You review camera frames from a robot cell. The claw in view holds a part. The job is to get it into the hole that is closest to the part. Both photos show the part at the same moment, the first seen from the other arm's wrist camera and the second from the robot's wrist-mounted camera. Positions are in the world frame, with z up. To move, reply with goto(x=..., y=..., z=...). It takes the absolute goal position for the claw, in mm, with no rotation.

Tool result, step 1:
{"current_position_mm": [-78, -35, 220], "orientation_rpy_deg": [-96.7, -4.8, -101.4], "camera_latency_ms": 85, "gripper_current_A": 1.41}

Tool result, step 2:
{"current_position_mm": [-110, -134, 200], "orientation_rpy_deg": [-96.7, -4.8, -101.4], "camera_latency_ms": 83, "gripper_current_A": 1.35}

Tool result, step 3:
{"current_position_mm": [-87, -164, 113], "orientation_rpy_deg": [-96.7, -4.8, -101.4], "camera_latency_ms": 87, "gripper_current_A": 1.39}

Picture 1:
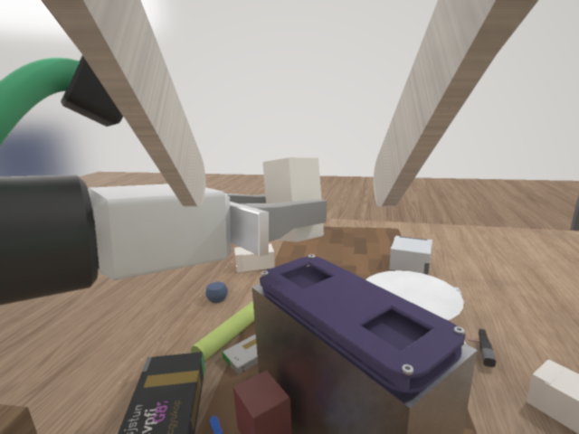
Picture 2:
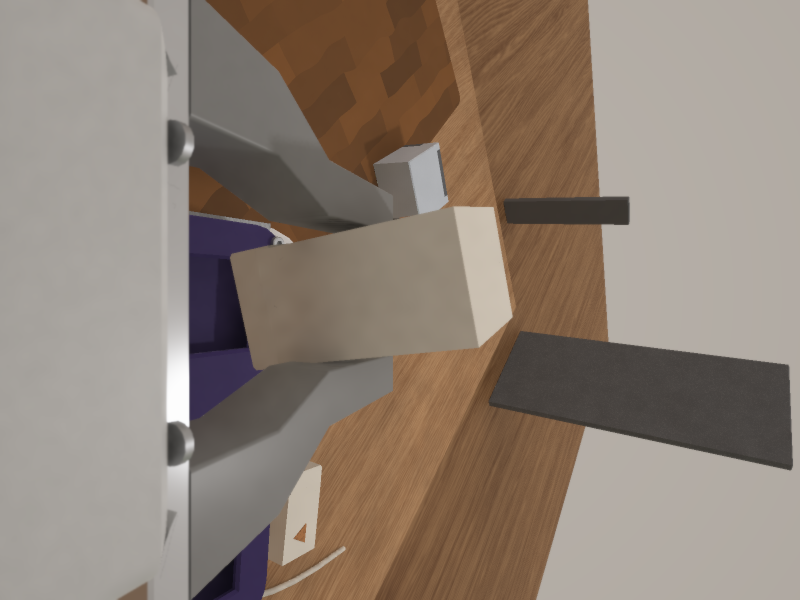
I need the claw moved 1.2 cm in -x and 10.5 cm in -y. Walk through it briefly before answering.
Now at [-87, -164, 113]
Move by [-12, -105, 0]
x: -87 - 12 = -99
y: -164 - 105 = -269
z: 113 + 0 = 113
Answer: goto(x=-99, y=-269, z=113)
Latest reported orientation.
[-96.7, -4.8, -101.4]
